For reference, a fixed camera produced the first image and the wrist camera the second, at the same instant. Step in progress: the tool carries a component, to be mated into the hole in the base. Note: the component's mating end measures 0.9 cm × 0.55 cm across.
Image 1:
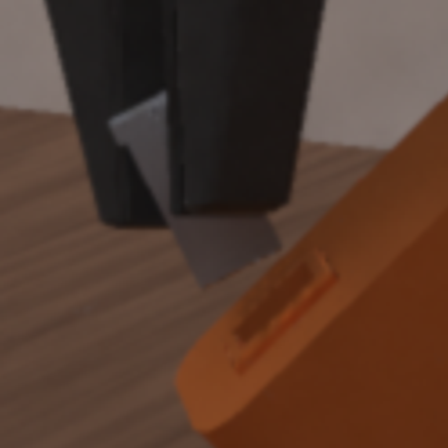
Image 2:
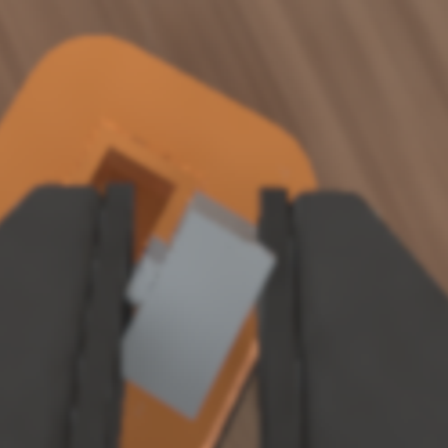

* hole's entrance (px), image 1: [272, 304]
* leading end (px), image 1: [241, 265]
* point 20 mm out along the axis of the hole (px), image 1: [127, 161]
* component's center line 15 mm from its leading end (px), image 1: [172, 128]
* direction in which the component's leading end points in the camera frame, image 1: [0.44, 0.87, 0.22]
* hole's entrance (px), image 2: [111, 222]
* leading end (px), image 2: [198, 264]
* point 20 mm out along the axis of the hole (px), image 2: [104, 154]
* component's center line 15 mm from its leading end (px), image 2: [193, 303]
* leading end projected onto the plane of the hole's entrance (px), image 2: [197, 271]
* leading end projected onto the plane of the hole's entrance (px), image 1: [260, 284]
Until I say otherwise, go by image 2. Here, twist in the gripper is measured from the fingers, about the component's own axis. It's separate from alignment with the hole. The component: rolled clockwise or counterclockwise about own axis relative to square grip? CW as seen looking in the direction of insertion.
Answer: clockwise
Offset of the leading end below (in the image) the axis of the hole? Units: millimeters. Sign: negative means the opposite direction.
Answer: 3.5
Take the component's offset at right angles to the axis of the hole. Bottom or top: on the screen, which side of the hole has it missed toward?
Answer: bottom
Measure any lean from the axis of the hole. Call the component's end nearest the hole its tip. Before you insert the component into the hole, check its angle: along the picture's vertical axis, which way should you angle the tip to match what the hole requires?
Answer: Down
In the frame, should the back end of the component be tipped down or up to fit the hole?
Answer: up
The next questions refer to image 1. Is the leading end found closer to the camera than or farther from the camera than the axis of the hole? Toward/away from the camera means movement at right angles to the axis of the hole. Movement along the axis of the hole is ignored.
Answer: farther
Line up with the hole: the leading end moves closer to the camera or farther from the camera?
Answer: closer
